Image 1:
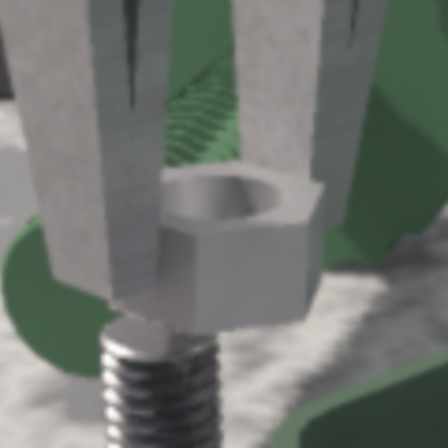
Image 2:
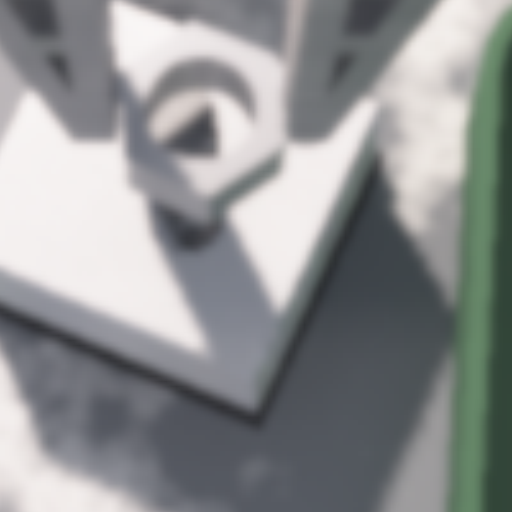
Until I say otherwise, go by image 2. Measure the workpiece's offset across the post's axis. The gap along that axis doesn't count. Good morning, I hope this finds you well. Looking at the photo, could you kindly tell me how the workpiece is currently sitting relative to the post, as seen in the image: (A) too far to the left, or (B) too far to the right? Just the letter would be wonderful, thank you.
B
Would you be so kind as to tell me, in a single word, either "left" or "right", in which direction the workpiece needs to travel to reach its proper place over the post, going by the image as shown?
left
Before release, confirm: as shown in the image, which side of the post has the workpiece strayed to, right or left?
Right
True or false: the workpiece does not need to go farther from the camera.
False
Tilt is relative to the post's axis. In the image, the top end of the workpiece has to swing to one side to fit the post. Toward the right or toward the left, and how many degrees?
Toward the left, 3°
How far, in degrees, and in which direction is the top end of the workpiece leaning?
3° to the right
